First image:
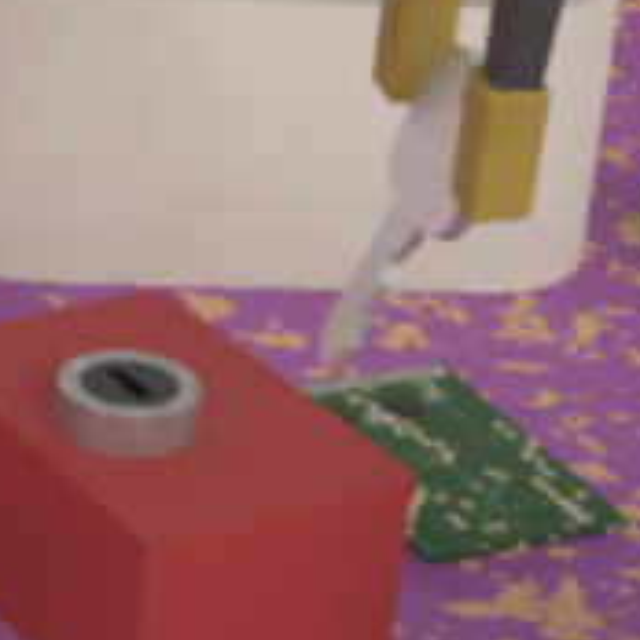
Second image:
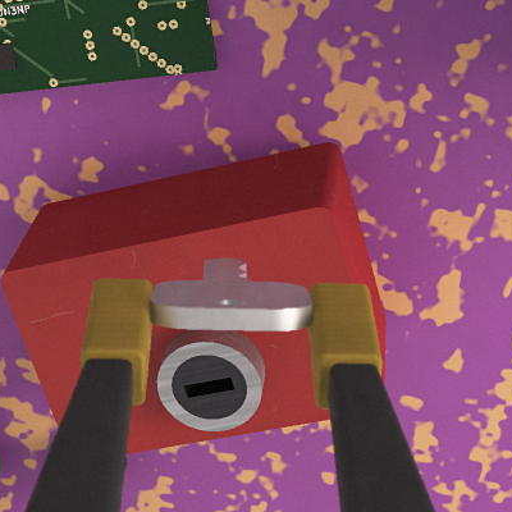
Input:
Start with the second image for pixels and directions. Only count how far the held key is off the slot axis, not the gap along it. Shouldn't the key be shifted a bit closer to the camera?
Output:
No

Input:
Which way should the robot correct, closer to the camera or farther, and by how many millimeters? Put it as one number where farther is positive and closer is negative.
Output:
+29.4 mm

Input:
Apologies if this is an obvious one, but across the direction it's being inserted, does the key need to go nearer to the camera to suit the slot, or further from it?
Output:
further

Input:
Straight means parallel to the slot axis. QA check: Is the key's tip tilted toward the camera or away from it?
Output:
The tip is tilted 20° away from the camera.

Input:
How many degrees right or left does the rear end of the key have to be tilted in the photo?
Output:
3° left.

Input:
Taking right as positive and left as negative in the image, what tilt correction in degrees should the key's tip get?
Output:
3°

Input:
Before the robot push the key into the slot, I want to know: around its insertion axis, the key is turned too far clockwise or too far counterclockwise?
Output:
Too far clockwise
